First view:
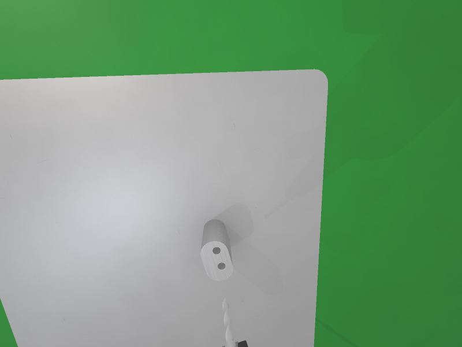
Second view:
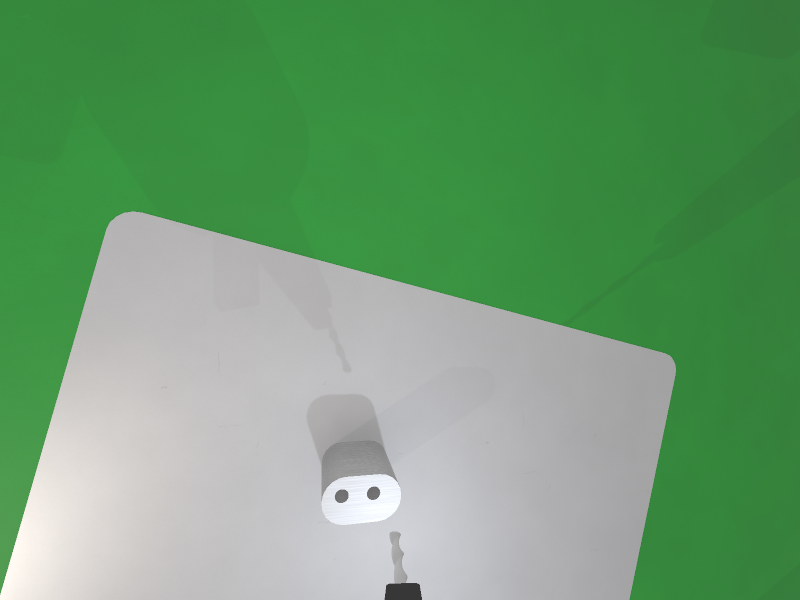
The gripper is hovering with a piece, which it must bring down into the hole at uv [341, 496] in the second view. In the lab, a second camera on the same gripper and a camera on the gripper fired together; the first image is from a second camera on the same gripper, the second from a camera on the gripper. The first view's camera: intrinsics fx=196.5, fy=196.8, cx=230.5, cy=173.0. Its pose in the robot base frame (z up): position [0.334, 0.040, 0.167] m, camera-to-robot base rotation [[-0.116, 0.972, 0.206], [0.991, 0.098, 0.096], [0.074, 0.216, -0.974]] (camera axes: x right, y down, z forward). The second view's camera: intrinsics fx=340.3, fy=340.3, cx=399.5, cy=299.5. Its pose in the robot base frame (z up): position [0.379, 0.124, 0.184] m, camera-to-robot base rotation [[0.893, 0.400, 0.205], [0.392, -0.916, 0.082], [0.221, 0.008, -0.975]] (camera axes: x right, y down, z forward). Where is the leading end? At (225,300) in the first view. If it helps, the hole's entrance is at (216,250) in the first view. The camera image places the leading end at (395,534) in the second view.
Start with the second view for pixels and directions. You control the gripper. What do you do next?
Tilt the piece's tail end 6° right and 6° to the far side, pivoting on its leading end. Move the piece 17.2 mm left and 3.5 mm to the near side. Then slide it straight in.
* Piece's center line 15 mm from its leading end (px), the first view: (227,320)
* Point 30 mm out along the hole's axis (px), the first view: (216,280)
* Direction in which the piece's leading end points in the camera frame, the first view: [-0.12, -0.07, 0.99]
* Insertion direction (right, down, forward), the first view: [-0.07, -0.22, 0.97]
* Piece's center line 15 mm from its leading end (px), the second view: (398,562)
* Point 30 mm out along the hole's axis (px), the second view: (346,545)
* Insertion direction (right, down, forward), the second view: [-0.22, -0.01, 0.98]
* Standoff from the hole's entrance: 27.9 mm
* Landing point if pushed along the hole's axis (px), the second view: (382,491)
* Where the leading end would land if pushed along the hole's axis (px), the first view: (223,270)
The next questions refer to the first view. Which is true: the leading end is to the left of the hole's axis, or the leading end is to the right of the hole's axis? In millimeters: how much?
Right, 4.8 mm
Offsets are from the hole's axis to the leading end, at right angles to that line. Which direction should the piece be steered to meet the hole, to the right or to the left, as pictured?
It should be steered to the left.
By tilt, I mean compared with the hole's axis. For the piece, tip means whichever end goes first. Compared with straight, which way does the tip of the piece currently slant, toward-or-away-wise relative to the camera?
Away from the camera
